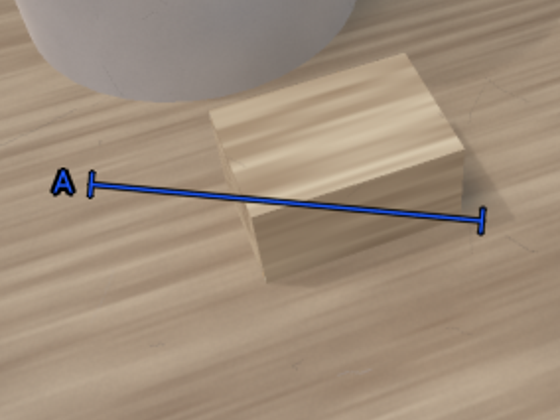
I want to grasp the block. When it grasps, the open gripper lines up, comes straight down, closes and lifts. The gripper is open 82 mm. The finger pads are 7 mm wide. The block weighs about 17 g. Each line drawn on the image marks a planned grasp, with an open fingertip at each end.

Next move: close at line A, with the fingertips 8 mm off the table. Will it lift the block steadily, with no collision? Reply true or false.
false
